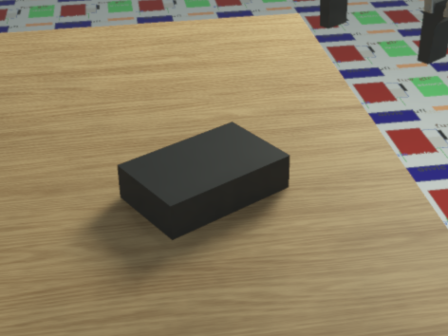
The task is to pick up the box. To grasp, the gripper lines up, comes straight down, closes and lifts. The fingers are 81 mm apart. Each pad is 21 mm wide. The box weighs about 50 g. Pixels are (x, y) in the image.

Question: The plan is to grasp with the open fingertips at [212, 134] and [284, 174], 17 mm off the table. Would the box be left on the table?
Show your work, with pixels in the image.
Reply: Way in: clear.
The fingers overlap it by 11 mm from their tips.
Width at the pads: 67 mm
Once gripped, the pads press on it head-on.
Weight: about 50 g
Center of mass: [204, 176], 44 mm horizontally from the middle of where it's gripped
The pads can hold that.
Answer: No.
